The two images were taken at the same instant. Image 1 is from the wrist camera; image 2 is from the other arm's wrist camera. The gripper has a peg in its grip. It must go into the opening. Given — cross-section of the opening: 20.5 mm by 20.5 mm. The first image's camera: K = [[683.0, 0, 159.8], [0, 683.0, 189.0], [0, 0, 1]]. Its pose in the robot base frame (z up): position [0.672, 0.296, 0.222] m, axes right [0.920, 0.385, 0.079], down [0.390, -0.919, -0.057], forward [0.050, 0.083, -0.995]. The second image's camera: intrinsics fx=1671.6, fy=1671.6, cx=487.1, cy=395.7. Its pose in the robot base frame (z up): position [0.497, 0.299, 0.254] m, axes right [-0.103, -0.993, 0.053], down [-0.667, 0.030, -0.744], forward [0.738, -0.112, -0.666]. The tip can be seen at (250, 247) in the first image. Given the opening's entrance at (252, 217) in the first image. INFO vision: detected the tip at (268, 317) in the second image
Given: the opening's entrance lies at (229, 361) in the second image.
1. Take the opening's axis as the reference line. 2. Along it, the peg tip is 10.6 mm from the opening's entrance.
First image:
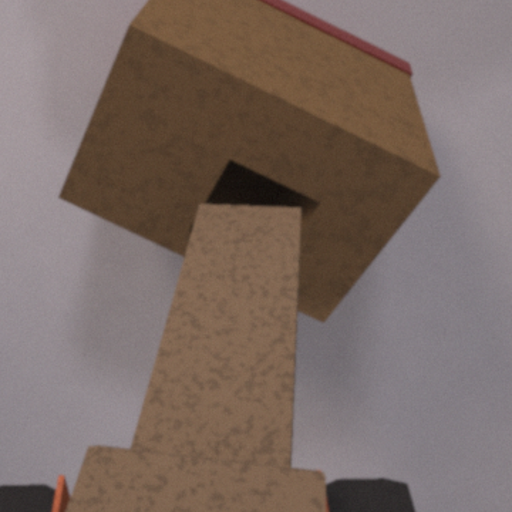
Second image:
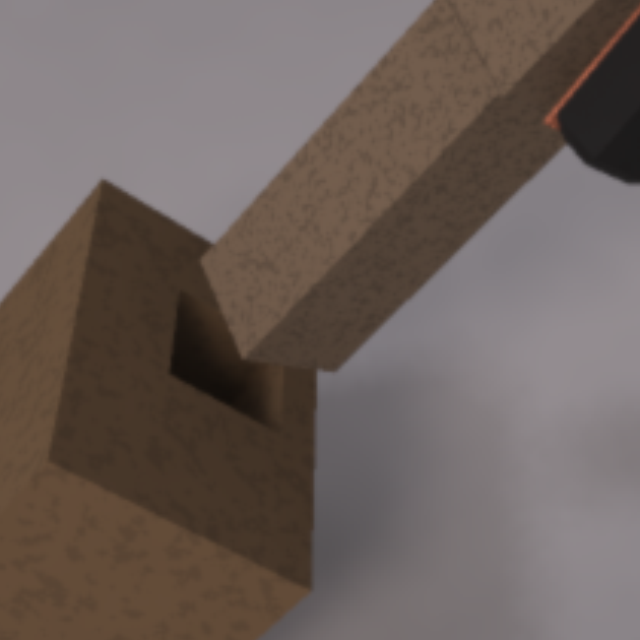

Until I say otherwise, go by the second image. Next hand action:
Turn the peg 28° clockwise, as seen from its tail end. Then slide it straight in.
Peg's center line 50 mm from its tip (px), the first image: (218, 461)
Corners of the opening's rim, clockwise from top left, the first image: (229, 158), (320, 202), (272, 272), (188, 232)
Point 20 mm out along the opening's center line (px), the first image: (243, 276)
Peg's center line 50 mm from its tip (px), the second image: (477, 97)
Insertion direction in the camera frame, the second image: [-0.65, 0.59, 0.48]
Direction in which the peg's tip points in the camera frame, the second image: [-0.65, 0.59, 0.48]
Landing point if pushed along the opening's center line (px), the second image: (228, 358)
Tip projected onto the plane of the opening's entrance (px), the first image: (254, 218)
